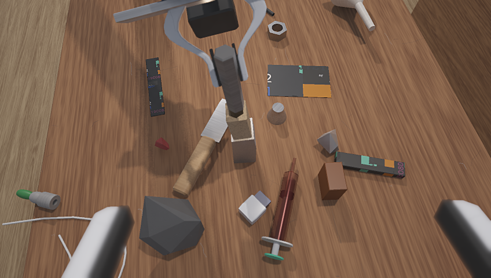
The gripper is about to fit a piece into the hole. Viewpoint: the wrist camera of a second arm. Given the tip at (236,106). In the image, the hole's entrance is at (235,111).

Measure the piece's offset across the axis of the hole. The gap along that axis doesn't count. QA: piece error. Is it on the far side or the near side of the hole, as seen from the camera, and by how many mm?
Near side, 9 mm

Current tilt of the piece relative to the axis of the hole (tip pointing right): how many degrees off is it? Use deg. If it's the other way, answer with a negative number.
-2

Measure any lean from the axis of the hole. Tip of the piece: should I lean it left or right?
Right.

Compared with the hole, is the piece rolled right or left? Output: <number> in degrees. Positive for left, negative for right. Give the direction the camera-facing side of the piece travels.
9

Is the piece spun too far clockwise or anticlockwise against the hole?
clockwise
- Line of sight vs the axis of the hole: 34°
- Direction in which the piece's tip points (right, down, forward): [0.10, 0.44, 0.89]
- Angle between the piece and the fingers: 43°
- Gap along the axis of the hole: 20 mm
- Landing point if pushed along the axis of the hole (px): (239,118)
